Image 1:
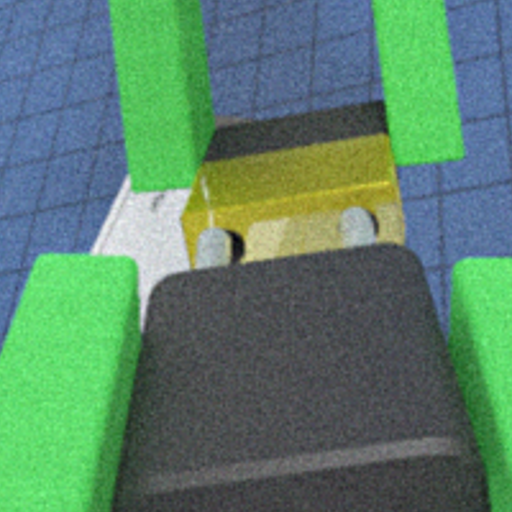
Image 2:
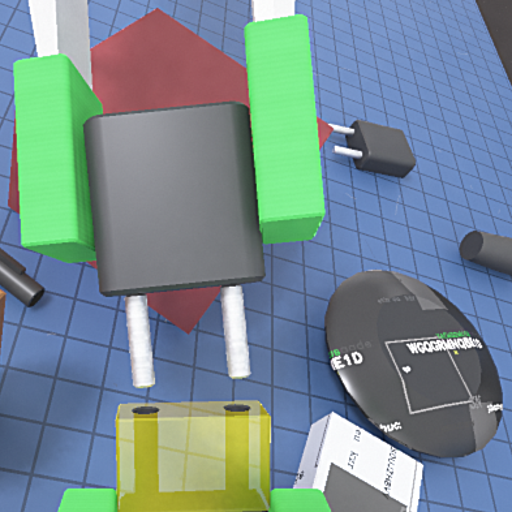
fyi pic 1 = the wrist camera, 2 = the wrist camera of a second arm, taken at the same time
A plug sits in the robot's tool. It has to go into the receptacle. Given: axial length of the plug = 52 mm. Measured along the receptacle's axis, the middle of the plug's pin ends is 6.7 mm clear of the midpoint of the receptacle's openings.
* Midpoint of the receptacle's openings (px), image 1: (292, 237)
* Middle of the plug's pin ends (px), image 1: (284, 231)
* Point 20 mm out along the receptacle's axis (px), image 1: (281, 310)
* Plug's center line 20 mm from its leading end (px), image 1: (289, 317)
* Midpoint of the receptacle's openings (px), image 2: (191, 409)
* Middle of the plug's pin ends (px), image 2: (192, 381)
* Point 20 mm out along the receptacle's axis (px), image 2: (190, 312)
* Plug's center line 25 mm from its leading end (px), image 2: (179, 256)
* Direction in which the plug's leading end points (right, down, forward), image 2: [0.10, 1.00, 0.00]
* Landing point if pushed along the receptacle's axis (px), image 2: (192, 414)
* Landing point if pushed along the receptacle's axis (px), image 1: (287, 210)
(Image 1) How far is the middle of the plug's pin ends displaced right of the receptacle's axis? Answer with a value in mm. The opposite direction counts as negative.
-1
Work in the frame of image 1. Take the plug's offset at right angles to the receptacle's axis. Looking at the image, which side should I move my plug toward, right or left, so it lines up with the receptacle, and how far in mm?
Right, 1 mm
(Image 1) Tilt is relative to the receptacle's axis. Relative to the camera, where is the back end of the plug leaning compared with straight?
Away from the camera
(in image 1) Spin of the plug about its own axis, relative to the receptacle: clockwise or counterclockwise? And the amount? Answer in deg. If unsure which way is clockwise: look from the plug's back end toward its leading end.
3.2° clockwise
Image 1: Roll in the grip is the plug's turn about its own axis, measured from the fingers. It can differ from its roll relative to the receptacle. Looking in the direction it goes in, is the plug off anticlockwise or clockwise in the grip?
anticlockwise
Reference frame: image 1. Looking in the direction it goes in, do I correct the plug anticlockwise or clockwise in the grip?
clockwise
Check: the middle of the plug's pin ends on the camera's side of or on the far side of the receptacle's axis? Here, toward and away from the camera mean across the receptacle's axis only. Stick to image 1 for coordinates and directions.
Camera's side
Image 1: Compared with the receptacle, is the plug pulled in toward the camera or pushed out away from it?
Pulled in
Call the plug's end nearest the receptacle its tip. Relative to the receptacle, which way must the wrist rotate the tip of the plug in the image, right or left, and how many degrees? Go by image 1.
Right, 6.1 degrees
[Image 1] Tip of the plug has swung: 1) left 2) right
1
